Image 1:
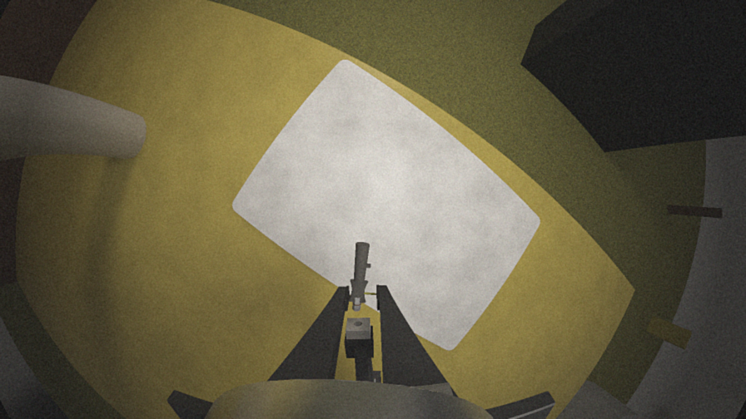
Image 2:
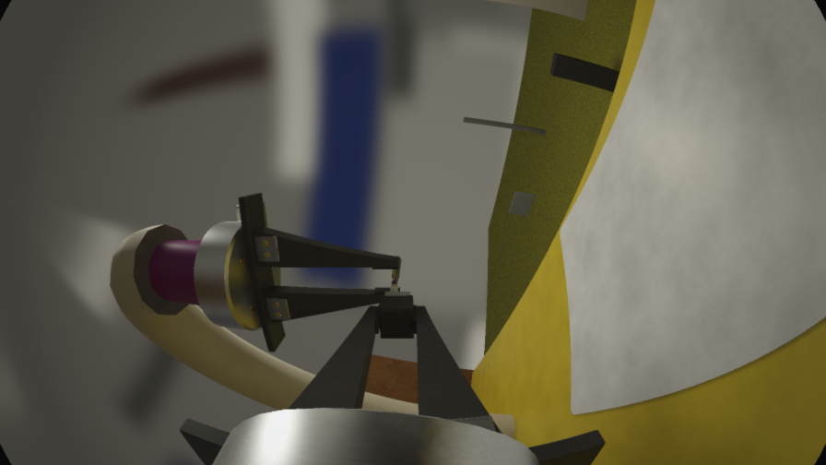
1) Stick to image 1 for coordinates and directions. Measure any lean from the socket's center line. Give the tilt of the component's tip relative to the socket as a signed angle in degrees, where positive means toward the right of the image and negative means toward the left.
-9°
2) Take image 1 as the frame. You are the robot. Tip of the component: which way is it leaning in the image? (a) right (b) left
b
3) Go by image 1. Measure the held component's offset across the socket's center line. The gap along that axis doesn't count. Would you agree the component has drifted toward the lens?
Yes
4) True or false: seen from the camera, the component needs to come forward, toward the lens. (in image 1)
False
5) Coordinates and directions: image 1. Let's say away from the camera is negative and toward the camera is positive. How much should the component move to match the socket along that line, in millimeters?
-3 mm
